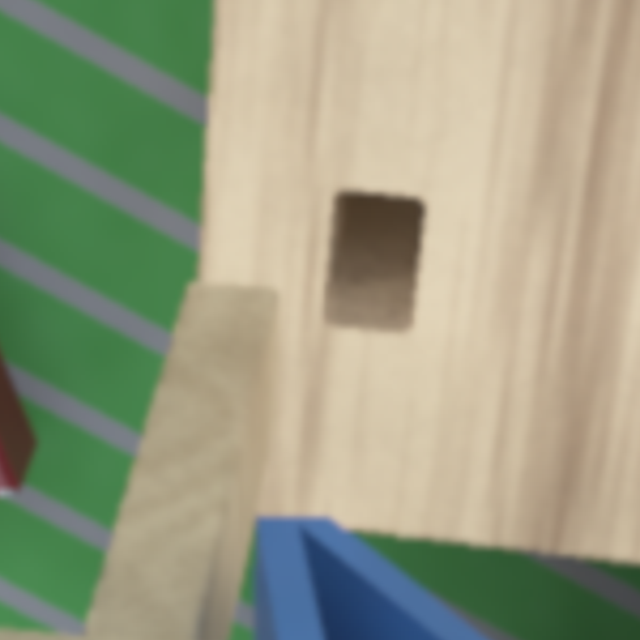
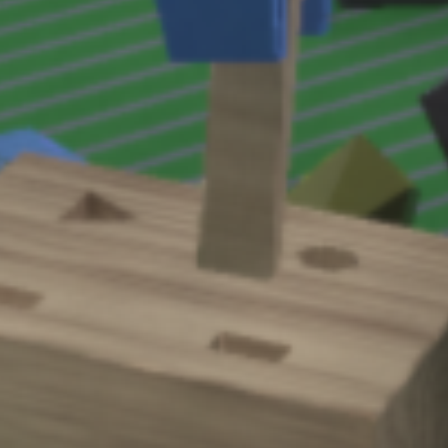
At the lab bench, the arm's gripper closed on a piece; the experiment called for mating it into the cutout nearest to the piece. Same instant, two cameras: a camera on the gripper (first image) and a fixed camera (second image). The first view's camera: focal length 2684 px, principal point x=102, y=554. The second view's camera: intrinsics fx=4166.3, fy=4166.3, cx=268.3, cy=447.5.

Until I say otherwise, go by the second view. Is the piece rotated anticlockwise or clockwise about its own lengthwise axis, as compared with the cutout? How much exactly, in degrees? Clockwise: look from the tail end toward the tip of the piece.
Anticlockwise, 3°

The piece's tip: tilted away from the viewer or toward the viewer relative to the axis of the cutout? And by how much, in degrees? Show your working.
If it were straight, the piece would be seen about 66° from end-on
It's seen about 66° from end-on
Its tail end leans 66 - 66 = 0°
Final answer: 0°

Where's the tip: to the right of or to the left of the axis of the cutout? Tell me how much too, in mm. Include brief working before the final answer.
Tip at x=238, y=266, cutout at x=249, y=347
Gap along the axis ≈ 12.5 mm
Pushed straight in, it lands at x=230, y=369
Its miss has a component of 17.3 px to the left
Scale that way ≈ 8.96 px/mm
Offset = 17.3 / 8.96 = 1.9 mm
Final answer: Left, 1.9 mm

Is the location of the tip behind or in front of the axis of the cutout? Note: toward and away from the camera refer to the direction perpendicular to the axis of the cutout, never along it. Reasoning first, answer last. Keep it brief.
The second view: tip at x=238, y=266, cutout at x=249, y=347
The first view: tip at x=232, y=355, cutout at x=373, y=262
Let g be the gap along the axis, d the offset away from the second view's camera, and s the offset to the right in the second view
s ≈ -1.9 mm
In the second view it looks 8.7 mm out along the axis: 0.91 g + 0.42 d = 8.7
In the first view it looks -6.5 mm across the axis (right is positive): 0.93 d + 0.37 s = -6.5
Solving: g = 12.4 mm, d = -6.2 mm
Final answer: In front
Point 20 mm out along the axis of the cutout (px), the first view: x=342, y=439
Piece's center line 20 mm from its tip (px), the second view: x=251, y=96
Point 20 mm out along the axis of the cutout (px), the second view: x=262, y=183
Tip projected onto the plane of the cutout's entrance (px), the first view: x=259, y=251
